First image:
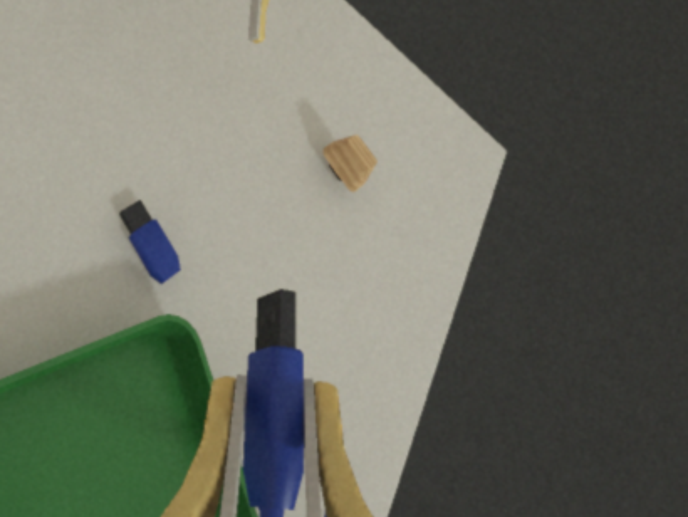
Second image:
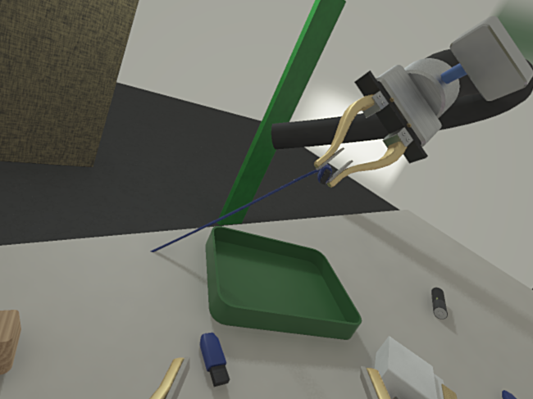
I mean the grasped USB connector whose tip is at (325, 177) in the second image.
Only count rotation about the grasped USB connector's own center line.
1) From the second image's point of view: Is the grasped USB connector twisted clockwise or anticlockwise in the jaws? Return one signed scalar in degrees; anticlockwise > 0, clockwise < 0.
30
